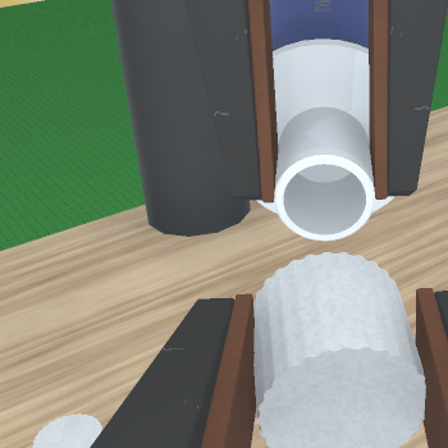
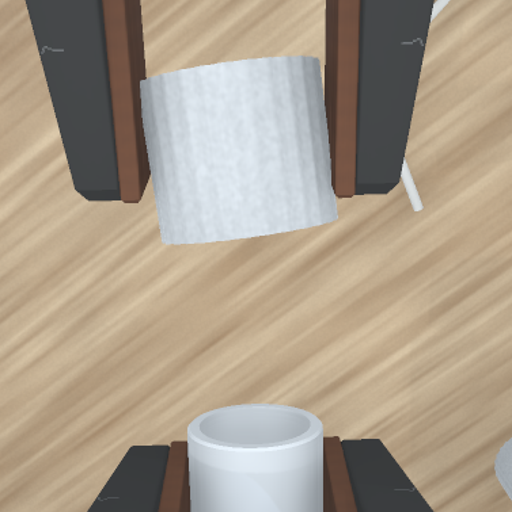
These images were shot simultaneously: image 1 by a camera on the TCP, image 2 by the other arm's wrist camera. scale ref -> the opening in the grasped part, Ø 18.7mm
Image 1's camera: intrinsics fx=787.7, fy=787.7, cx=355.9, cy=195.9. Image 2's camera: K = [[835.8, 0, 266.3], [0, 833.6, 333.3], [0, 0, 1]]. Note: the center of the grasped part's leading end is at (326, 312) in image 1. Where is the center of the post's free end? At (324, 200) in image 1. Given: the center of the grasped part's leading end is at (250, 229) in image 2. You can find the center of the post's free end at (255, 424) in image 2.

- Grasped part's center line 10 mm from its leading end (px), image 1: (335, 360)
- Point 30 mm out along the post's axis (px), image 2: (248, 186)
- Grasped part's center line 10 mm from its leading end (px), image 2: (238, 149)
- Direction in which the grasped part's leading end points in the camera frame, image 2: [0.13, 0.97, 0.20]
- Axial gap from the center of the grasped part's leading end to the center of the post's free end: 24.3 mm
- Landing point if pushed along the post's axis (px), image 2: (254, 412)
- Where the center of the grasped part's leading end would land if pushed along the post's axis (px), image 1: (325, 222)
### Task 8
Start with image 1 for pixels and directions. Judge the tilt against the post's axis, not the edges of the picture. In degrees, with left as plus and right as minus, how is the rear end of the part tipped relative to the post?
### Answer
-6.5°
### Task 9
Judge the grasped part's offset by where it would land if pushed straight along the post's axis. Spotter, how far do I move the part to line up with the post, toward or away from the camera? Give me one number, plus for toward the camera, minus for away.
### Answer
+4.5 mm
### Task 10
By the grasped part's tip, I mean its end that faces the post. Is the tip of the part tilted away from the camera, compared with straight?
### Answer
No
